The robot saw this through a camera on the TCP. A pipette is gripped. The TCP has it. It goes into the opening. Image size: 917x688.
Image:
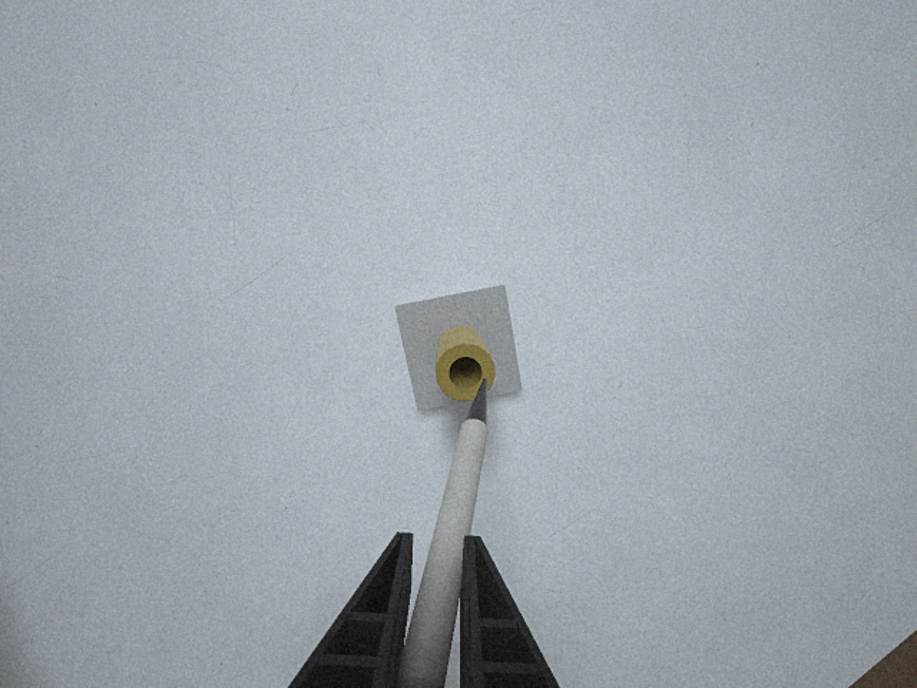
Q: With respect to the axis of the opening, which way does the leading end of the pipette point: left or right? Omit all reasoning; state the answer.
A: Right
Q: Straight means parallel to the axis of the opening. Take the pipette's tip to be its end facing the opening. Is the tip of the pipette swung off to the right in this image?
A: Yes.
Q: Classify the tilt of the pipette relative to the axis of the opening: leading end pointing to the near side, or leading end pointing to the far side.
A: Near side
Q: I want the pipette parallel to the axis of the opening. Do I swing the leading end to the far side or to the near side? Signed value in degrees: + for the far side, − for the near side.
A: 12
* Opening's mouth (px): [465, 372]
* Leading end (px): [485, 380]
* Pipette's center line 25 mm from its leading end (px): [477, 417]
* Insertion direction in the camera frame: [-0.05, -0.20, 0.98]
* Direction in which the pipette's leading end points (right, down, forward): [0.17, -0.45, 0.88]
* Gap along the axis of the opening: 14.7 mm
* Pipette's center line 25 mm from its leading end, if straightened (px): [492, 400]
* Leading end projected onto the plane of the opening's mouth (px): [481, 370]
